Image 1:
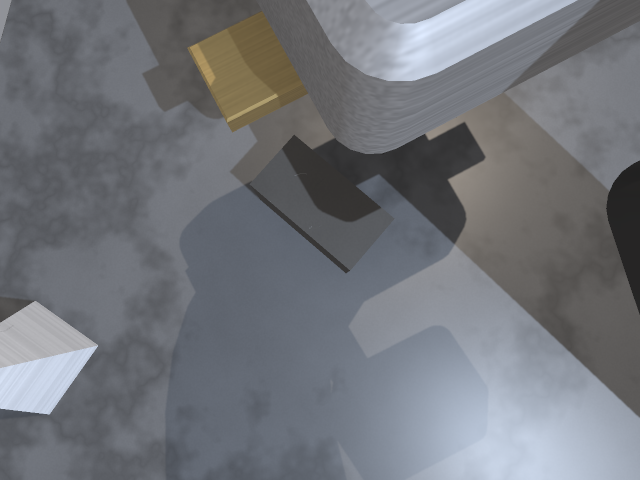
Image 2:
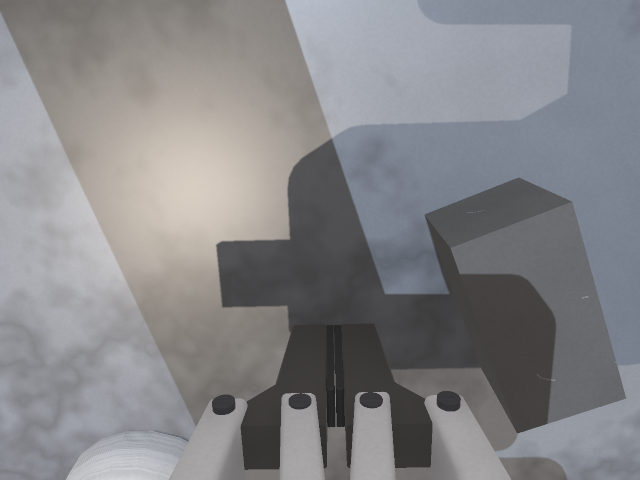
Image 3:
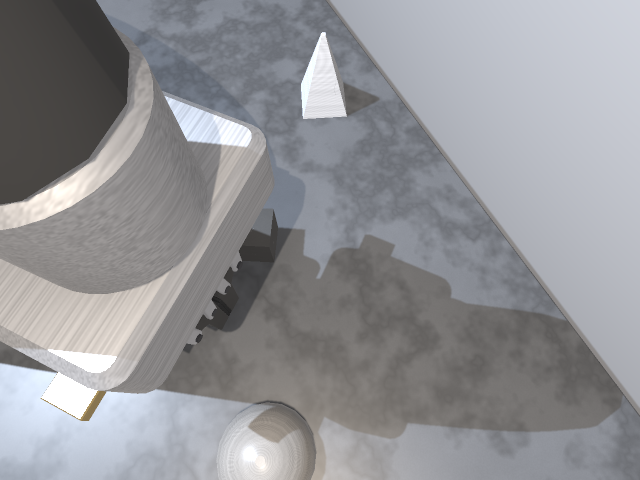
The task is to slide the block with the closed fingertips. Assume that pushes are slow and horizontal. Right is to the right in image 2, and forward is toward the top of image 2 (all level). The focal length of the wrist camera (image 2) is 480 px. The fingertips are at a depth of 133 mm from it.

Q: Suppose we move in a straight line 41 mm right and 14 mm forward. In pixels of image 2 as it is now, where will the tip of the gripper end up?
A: [488, 293]

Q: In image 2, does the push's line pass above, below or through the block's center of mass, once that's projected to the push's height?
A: Through it

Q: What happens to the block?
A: It slides along with almost no turn.
